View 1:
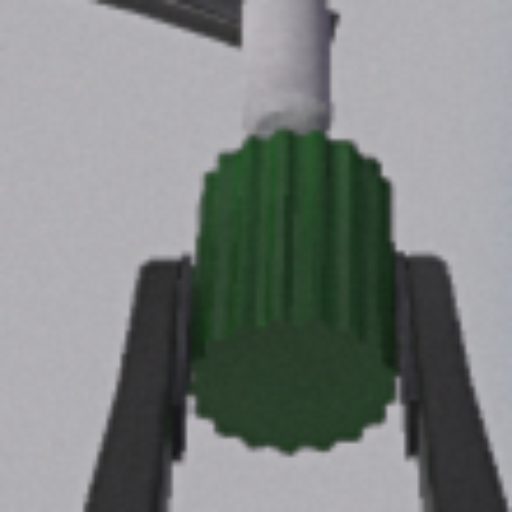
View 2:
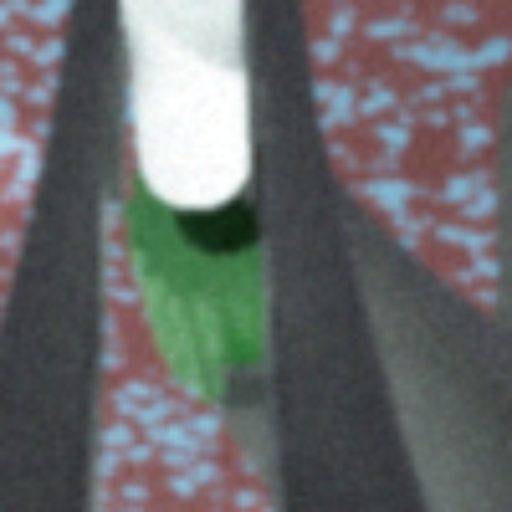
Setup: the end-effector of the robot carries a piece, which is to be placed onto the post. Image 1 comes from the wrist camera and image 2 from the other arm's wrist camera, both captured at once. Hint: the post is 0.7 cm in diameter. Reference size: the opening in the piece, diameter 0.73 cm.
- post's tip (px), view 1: x=286, y=131
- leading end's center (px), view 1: x=296, y=197
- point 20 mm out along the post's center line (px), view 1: x=287, y=356
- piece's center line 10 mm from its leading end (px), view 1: x=294, y=304
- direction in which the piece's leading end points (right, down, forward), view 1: [0.01, -0.59, 0.81]
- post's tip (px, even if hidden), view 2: x=196, y=163
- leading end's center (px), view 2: x=225, y=206
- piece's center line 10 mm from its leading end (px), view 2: x=241, y=274
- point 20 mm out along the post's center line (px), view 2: x=206, y=292
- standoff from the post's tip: 8 mm
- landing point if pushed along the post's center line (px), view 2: x=221, y=154
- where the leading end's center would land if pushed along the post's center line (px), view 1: x=296, y=117
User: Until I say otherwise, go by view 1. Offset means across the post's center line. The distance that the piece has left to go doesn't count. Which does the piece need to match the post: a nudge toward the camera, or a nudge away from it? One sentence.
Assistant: It needs a nudge away from the camera.
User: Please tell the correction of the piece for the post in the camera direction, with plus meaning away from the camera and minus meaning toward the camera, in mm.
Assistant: +2 mm
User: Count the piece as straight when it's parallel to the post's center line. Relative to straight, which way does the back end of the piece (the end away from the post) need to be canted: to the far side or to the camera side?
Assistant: Far side
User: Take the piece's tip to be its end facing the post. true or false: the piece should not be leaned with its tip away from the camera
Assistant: true
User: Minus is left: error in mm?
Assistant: 1 mm
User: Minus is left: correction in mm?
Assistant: -1 mm
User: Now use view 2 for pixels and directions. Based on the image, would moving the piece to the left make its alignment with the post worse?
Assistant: No
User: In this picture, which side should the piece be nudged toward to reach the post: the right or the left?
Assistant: It should be nudged toward the left.
